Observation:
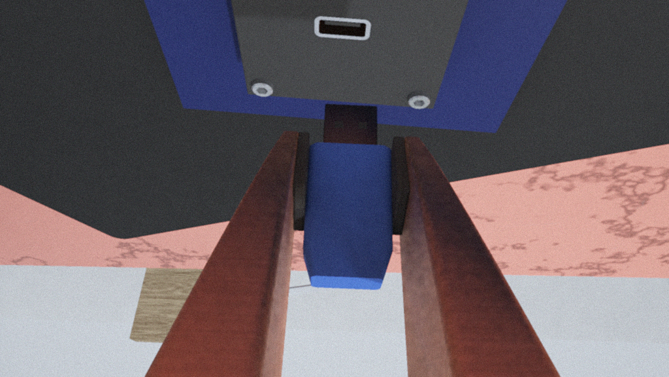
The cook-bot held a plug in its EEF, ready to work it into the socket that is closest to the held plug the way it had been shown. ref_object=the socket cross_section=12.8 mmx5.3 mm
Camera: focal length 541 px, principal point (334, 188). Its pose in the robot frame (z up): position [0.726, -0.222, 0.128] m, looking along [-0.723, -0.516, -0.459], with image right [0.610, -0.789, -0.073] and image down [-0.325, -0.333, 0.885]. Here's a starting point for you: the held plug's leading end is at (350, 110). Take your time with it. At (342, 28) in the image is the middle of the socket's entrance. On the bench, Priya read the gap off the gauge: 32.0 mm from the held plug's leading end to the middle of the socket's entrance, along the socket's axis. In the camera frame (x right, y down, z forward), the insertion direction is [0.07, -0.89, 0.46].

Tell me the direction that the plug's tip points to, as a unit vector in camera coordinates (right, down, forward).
[0.03, -0.89, 0.46]

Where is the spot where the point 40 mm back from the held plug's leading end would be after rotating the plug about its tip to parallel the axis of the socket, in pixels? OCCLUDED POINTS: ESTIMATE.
(338, 274)

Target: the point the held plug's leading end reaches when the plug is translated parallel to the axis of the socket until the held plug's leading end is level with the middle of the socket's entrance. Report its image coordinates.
(357, 9)

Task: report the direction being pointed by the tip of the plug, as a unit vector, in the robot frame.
[-0.02, 0.03, -1.00]

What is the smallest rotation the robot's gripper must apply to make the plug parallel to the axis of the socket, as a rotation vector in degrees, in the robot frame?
[-2, -1, 0]

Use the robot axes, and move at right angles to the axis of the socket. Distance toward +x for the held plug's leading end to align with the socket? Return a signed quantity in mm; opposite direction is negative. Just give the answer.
-8

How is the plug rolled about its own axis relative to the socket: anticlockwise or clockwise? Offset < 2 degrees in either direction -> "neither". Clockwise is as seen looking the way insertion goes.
neither

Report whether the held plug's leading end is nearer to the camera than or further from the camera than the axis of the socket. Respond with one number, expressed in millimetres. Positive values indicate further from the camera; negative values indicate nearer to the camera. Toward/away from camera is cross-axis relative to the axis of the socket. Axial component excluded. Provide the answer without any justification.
-7

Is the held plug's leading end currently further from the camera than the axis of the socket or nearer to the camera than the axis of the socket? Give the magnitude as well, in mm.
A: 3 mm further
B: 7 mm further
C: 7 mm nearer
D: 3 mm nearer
C

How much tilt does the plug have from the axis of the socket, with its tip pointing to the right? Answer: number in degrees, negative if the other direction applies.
-2.2

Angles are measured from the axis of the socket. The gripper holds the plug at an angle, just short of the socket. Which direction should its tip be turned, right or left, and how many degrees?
Right, 2.2 degrees
